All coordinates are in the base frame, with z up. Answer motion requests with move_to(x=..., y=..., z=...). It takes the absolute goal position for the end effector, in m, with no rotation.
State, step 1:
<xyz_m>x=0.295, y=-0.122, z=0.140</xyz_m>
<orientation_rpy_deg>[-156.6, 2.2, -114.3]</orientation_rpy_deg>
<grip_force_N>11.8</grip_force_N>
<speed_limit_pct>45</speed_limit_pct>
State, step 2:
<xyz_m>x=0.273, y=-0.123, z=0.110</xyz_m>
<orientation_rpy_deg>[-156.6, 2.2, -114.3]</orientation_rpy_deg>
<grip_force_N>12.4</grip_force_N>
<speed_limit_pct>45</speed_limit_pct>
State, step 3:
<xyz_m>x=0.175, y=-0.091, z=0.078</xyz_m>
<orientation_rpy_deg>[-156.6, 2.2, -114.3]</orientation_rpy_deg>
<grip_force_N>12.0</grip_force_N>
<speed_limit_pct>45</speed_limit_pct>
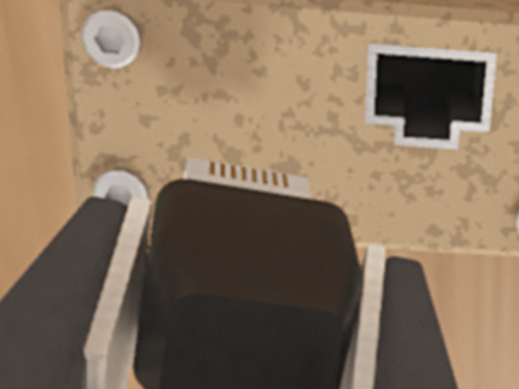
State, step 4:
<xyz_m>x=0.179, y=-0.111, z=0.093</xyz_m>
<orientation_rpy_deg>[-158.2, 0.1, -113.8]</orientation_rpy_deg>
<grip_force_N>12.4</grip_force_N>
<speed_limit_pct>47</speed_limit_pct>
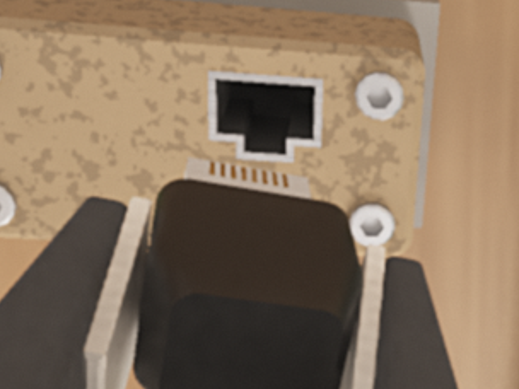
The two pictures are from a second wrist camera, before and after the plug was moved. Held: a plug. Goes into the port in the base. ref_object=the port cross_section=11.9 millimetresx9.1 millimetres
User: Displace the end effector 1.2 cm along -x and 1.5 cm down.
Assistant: move_to(x=0.167, y=-0.111, z=0.078)

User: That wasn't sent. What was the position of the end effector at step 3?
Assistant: x=0.175, y=-0.091, z=0.078

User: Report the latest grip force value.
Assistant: 12.4 N
